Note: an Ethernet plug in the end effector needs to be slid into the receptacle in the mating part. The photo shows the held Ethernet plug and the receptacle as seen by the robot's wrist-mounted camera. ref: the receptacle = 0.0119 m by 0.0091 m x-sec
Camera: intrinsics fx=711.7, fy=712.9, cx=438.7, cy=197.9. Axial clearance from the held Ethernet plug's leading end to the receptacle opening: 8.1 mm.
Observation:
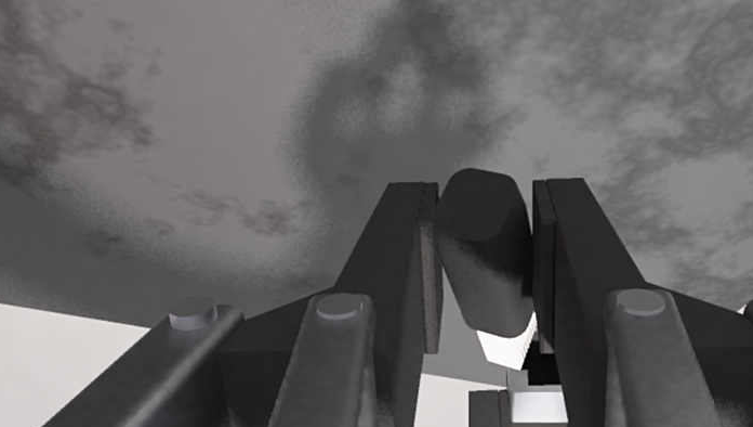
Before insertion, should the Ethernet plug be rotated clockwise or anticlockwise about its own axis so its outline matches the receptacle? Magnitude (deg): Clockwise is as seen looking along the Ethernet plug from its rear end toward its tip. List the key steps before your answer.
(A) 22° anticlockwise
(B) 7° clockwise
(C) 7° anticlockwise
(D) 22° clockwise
Across its tip, its midline runs from (493, 333) to (535, 345)
Matched to the receptacle, that would run from (491, 341) to (536, 337)
So it's rolled about 22° clockwise
So: A
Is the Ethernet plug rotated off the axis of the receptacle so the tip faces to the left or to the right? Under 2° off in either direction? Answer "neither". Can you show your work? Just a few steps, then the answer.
Tip at (514, 339)
30 mm back along its center line: (490, 257)
If it were straight, that would be at (517, 255)
The difference has a component of 27.0 px to the left
At about 6.12 px/mm, that's 27.0 / 6.12 = 4.4 mm
Its rear end leans asin(4.4 / 30) = 8° that way, so its tip points to the right
So: right
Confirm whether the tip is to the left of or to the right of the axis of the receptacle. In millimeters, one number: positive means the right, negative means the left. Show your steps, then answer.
Tip at (514, 339), receptacle at (543, 357)
Gap along the axis ≈ 8.1 mm
Pushed straight in, it lands at (513, 357)
Its miss has a component of 30.0 px to the left
Scale that way ≈ 4.92 px/mm
Offset = 30.0 / 4.92 = 6.1 mm
So: -6.1
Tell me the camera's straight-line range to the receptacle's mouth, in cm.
15.1 cm
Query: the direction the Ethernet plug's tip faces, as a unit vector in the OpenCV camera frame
[0.21, 0.60, 0.77]
